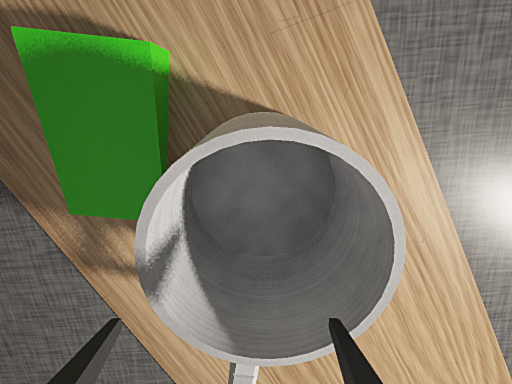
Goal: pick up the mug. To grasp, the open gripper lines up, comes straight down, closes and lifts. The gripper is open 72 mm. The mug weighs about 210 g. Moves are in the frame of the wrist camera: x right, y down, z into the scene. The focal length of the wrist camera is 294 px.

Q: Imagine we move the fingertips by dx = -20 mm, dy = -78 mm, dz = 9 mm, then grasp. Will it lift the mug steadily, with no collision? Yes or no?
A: No
